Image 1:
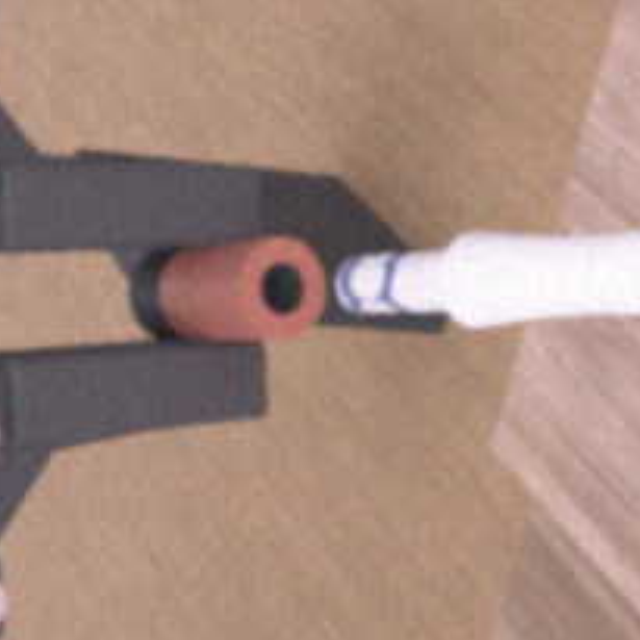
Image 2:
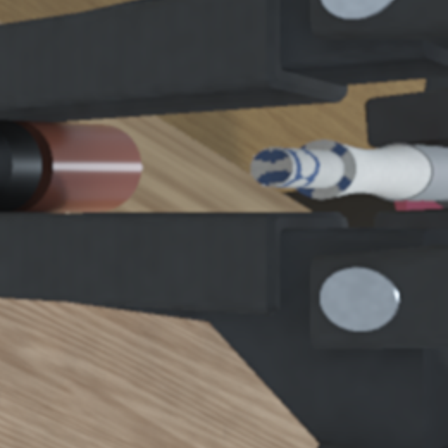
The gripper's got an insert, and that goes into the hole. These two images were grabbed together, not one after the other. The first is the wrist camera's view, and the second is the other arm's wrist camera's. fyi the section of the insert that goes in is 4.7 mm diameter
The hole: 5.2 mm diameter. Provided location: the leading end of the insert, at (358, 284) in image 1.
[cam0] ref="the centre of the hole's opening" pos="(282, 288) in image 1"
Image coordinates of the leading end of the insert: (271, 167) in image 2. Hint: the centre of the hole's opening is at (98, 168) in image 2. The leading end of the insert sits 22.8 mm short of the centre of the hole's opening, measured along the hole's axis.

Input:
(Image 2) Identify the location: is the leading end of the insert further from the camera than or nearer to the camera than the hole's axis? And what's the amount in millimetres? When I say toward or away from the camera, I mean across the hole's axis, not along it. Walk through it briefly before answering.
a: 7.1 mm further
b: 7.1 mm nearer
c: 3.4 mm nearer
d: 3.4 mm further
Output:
Image 2: tip at (271, 167), hole at (98, 168)
Image 1: tip at (358, 284), hole at (282, 288)
Let g be the gap along the axis, d the offset away from image 2's camera, and s the offset downward in image 2
s ≈ -0.3 mm
In image 2 it looks 18.2 mm out along the axis: 0.53 g - 0.85 d = 18.2
In image 1 it looks 6.4 mm out along the axis: 0.54 g + 0.84 d + 0.04 s = 6.4
Solving: g = 22.9 mm, d = -7.1 mm
Final answer: b

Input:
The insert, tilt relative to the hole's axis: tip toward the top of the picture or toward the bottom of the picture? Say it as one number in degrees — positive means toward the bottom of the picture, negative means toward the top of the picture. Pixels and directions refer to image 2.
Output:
-1

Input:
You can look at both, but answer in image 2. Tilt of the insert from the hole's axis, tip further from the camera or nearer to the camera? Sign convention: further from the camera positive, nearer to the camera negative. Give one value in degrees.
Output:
-4

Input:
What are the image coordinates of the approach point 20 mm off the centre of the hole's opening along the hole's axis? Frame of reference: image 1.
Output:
(407, 281)

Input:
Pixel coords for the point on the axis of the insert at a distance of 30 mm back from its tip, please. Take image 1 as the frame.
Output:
(624, 273)

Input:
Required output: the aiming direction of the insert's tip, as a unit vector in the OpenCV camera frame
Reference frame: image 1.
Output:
[-0.60, 0.00, 0.80]

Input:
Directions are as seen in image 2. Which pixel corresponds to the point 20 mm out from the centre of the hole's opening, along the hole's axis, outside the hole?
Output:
(196, 169)

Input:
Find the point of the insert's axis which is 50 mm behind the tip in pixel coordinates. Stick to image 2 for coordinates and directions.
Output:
(422, 173)

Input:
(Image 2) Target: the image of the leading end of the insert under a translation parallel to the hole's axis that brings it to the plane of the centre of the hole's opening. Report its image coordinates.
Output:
(162, 165)

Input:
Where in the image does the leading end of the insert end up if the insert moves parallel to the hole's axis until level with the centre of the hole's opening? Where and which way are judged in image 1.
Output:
(218, 292)
